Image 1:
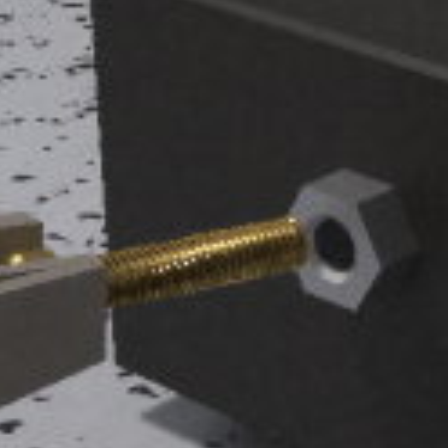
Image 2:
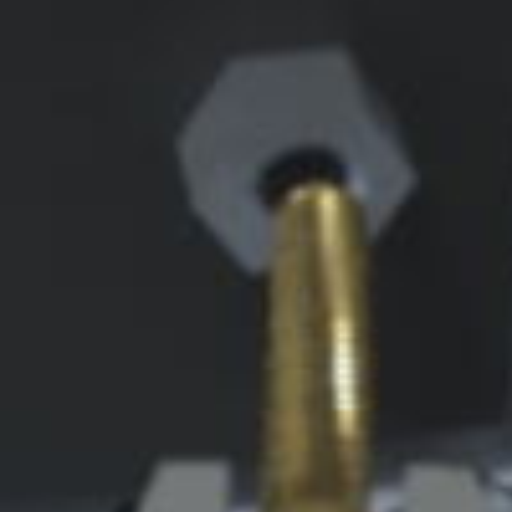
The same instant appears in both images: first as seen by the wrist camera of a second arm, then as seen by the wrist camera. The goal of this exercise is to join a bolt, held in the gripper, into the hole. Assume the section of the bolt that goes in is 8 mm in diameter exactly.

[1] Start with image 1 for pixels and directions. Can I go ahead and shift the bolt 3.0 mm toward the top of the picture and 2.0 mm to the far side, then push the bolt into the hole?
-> Not yet. That move goes the wrong way. Tilt the bolt's back end 10° toward the bottom of the picture and 8° to the near side, pivoting on its tip. Shift the bolt 3.0 mm toward the bottom of the picture and 2.0 mm to the far side. Then slide it straight in.
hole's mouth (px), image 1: (329, 248)
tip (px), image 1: (294, 242)
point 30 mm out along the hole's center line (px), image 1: (186, 313)
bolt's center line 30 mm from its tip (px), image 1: (115, 279)
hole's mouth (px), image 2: (306, 192)
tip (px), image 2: (323, 218)
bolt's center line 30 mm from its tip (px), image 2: (317, 466)
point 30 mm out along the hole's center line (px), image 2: (380, 437)
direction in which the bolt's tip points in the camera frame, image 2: [-0.03, -0.61, 0.79]
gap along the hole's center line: 7.6 mm
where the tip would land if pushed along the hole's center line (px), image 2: (306, 162)
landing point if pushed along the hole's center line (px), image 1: (329, 227)
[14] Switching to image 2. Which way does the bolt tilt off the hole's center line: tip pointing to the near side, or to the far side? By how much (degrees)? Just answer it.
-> far side, 7°
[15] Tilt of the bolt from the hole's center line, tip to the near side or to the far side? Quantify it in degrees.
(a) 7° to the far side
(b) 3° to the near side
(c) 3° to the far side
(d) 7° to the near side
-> a
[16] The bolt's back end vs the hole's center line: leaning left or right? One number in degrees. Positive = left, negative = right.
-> 11
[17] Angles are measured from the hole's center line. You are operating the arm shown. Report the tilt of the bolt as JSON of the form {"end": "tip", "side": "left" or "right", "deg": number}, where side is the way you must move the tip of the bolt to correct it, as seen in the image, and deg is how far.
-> {"end": "tip", "side": "left", "deg": 11}
